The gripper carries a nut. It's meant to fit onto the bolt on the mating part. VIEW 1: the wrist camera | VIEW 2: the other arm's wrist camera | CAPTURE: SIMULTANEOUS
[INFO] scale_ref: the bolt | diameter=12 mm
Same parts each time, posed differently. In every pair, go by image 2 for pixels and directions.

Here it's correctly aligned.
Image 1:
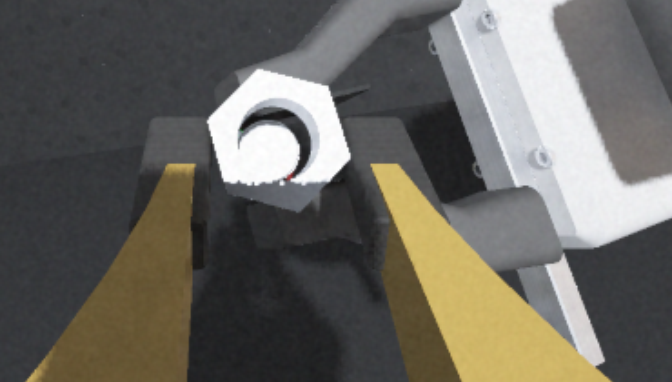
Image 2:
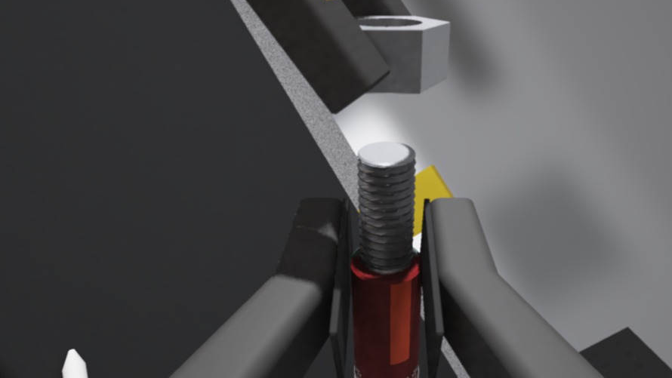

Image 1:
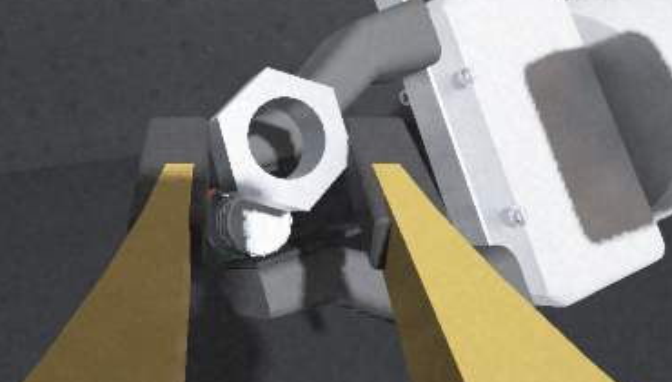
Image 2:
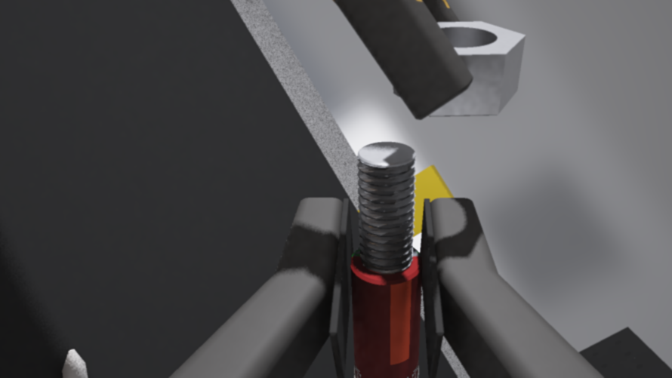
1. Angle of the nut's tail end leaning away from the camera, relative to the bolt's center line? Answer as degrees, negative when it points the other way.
-7
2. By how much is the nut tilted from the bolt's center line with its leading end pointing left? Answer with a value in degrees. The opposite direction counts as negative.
-1
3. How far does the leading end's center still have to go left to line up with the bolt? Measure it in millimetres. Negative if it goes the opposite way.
12.5
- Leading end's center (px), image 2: x=455, y=93
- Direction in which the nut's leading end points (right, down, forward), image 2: [0.02, 0.85, 0.52]

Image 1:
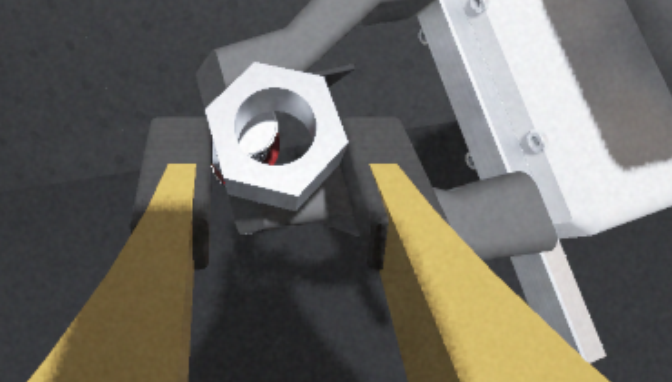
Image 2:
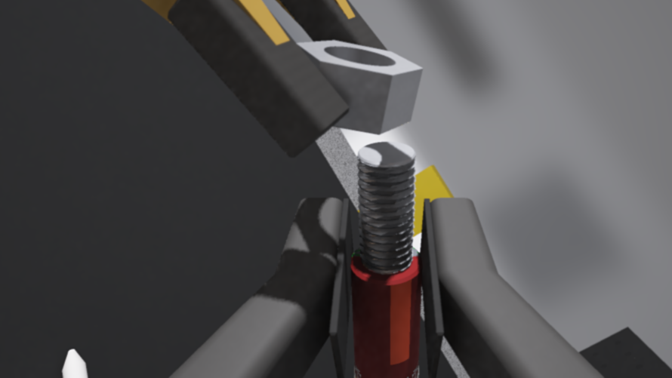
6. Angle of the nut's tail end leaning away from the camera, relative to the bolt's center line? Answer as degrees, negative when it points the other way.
-1
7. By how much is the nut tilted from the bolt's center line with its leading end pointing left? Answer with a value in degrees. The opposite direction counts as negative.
11
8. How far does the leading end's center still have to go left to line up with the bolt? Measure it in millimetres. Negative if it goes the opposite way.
-6.6
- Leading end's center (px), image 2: x=350, y=111
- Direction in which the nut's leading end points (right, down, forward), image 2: [-0.19, 0.89, 0.41]

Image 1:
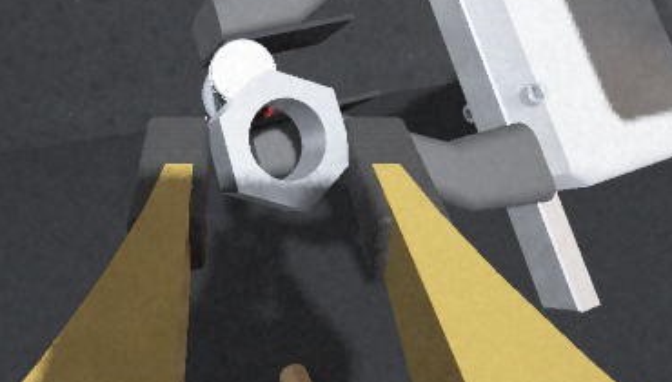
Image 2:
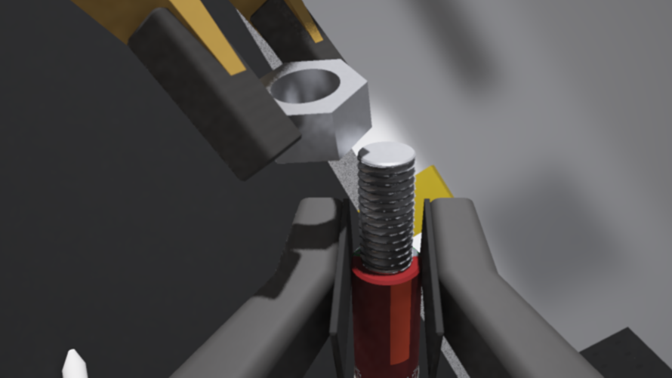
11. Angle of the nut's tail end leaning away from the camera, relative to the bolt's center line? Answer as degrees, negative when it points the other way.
-14
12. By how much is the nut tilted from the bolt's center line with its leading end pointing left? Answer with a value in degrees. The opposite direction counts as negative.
-5
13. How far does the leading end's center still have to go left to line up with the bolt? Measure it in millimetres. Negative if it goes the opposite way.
-13.8
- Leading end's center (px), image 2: x=315, y=131
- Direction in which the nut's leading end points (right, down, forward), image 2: [0.06, 0.77, 0.63]

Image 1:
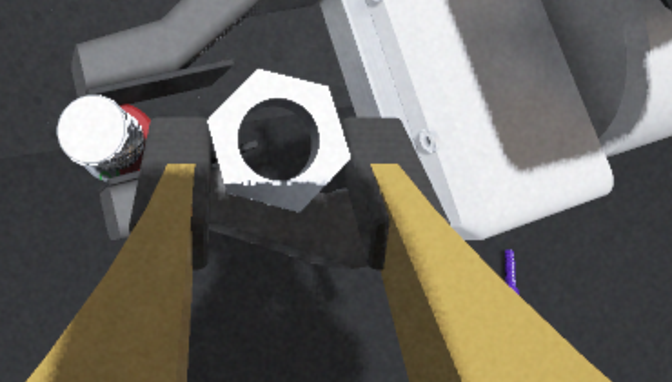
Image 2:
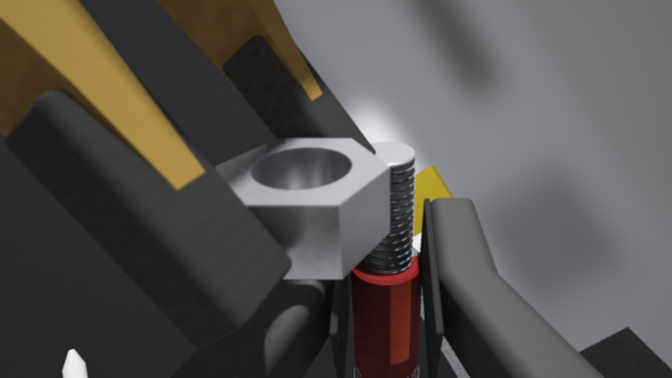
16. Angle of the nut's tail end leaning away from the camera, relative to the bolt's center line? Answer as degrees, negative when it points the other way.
0
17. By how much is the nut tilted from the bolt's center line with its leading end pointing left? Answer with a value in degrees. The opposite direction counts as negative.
0
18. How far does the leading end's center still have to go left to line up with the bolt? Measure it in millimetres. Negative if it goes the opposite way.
-13.0
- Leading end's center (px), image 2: x=308, y=234
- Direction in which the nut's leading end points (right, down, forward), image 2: [0.00, 0.91, 0.42]

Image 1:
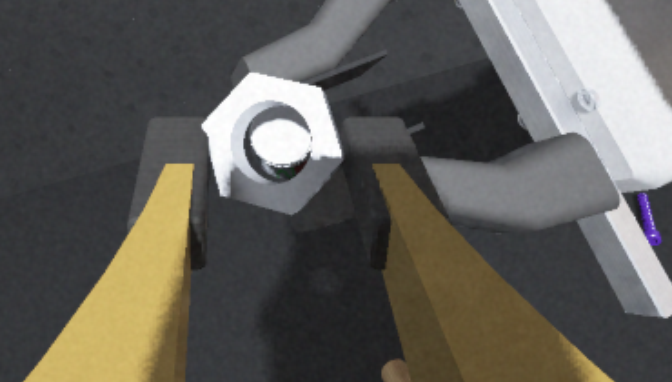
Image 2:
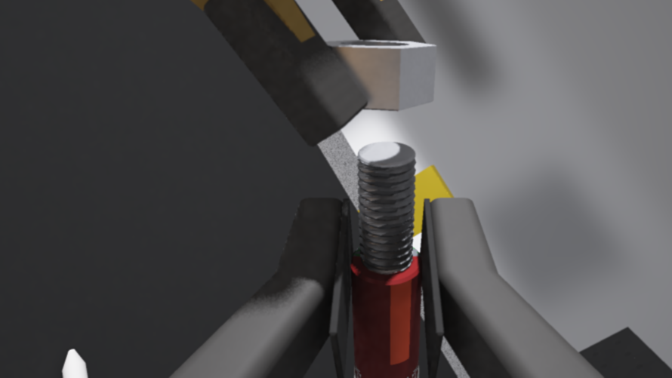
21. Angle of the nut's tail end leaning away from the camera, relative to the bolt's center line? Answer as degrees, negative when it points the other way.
6
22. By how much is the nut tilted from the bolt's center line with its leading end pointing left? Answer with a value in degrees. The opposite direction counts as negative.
1
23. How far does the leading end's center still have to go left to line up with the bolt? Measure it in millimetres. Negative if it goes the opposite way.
-2.3
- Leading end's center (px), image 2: x=374, y=99
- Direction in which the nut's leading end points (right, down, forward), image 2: [-0.02, 0.95, 0.32]
